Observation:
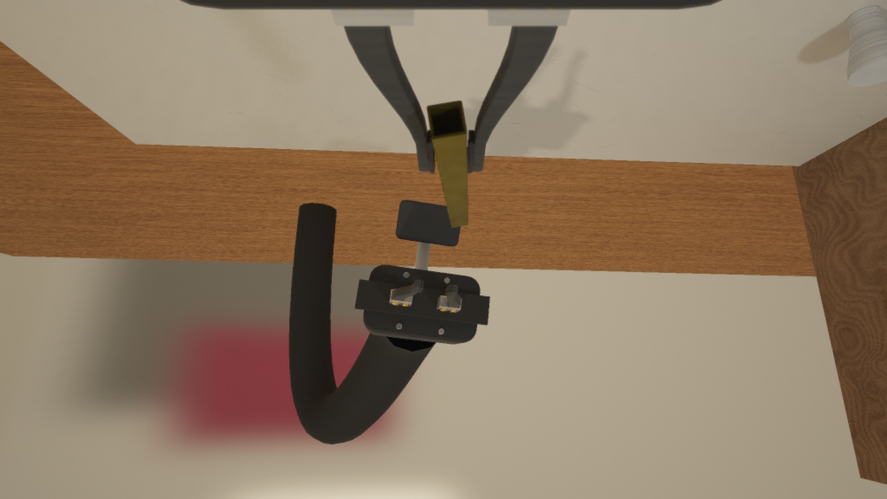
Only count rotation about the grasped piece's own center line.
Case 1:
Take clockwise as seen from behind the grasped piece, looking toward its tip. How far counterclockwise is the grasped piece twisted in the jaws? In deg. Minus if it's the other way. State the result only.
+9
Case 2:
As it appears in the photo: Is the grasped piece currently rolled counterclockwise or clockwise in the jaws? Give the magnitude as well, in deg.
Counterclockwise, 9°
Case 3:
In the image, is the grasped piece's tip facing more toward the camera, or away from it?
Away
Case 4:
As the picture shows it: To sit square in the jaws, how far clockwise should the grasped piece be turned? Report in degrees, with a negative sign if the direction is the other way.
+9
